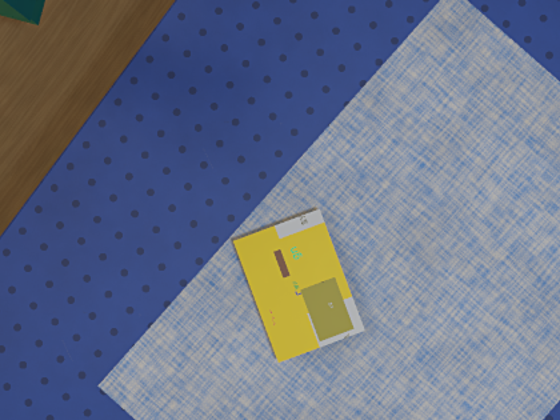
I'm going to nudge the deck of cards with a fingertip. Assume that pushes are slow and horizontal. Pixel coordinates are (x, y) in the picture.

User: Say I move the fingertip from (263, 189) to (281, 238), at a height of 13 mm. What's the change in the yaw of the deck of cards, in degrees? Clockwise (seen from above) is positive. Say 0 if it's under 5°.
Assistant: 0

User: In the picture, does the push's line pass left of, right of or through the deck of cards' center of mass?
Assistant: Through it

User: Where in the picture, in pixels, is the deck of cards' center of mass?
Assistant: (299, 285)
